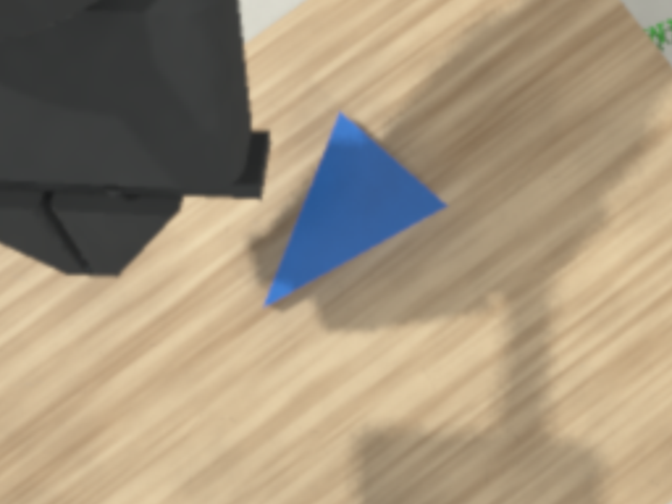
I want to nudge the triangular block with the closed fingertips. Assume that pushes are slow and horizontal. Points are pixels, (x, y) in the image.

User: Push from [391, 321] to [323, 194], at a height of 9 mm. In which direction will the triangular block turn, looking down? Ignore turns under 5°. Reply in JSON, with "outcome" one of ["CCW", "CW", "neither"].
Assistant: {"outcome": "CW"}
